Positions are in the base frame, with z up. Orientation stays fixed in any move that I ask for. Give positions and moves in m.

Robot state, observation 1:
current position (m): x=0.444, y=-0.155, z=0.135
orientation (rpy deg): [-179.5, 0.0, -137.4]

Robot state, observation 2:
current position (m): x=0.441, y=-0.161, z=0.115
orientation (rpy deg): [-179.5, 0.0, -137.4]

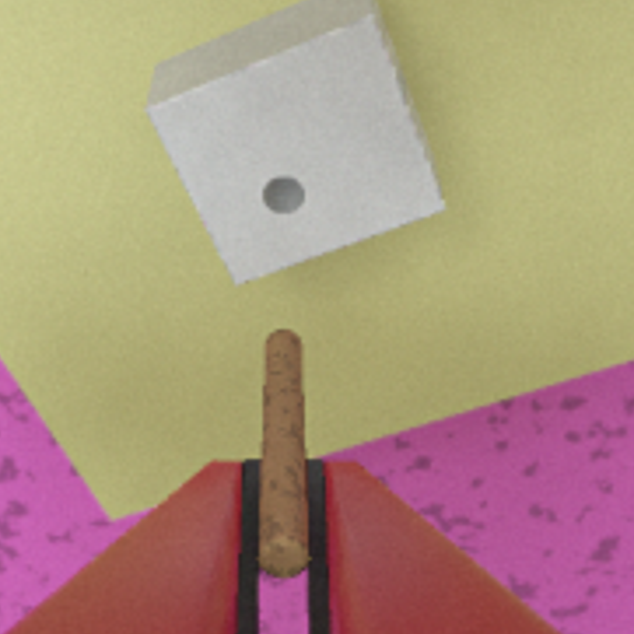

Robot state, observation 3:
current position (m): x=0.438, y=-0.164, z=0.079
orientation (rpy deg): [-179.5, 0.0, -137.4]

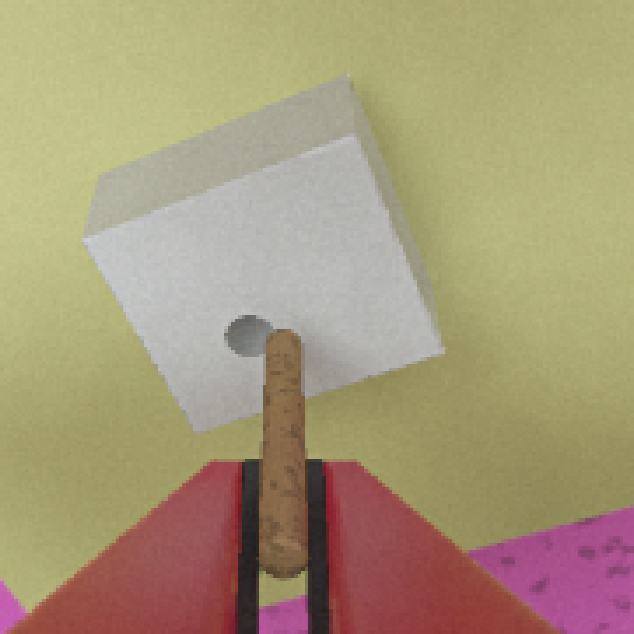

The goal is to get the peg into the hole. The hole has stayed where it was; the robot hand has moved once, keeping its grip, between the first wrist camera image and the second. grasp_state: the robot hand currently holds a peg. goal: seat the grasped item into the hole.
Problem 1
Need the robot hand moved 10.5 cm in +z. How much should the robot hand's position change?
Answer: x=0.000, y=0.000, z=0.105
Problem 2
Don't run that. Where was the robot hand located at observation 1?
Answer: x=0.444, y=-0.155, z=0.135
